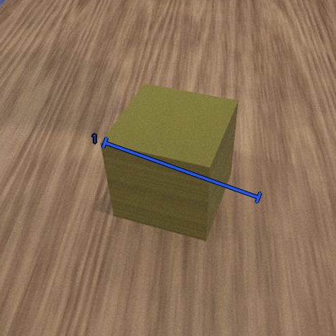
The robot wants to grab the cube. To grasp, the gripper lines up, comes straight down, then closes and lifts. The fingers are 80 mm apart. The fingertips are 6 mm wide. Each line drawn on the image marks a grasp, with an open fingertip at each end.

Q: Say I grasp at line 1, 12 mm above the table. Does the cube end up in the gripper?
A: Yes.
